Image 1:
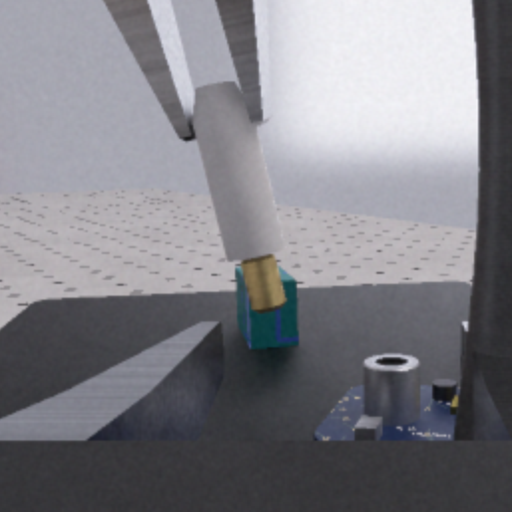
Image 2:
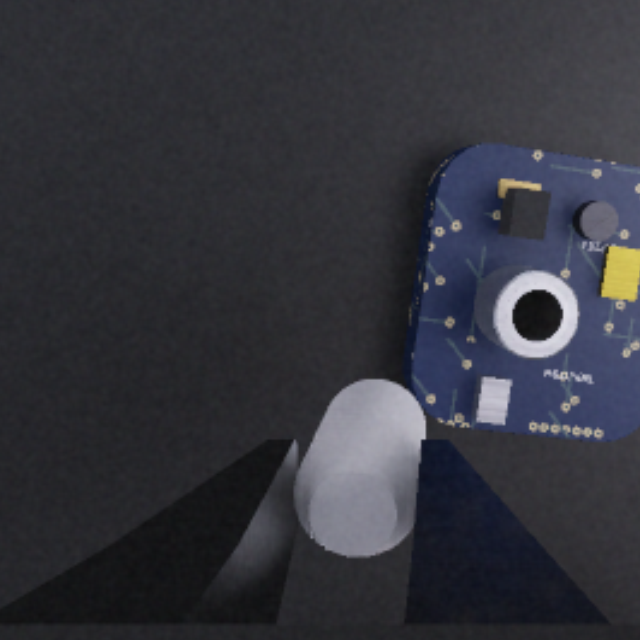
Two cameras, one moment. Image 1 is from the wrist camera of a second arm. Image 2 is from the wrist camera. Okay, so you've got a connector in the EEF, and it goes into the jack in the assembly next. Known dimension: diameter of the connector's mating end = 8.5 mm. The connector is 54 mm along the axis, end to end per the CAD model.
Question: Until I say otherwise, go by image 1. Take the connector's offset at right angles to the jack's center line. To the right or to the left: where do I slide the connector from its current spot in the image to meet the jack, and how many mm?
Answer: To the right, 30.3 mm

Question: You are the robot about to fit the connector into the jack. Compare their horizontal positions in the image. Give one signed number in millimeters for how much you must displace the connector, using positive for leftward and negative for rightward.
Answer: -30.3 mm

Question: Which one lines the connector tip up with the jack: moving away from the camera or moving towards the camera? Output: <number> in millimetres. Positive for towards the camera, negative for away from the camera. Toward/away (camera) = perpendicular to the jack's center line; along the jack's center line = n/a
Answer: -7.5

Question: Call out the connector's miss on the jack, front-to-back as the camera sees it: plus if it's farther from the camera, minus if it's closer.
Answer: -7.5 mm

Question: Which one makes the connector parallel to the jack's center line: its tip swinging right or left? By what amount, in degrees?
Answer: left, 11°

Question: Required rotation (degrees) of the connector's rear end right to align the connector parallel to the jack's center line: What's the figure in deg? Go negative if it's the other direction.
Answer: 11
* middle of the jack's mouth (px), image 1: [391, 361]
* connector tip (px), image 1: [270, 309]
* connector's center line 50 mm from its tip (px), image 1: [219, 103]
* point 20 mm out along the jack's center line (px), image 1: [391, 286]
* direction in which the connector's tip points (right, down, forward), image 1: [0.20, 0.96, 0.19]
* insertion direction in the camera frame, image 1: [0.01, 0.98, 0.19]
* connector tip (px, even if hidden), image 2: [380, 408]
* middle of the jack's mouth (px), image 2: [537, 315]
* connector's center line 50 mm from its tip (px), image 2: [355, 502]
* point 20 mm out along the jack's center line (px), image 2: [573, 330]
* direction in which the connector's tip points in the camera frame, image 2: [0.00, -0.19, 0.98]
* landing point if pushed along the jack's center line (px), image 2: [366, 390]
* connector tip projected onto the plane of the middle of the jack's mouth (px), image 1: [272, 373]
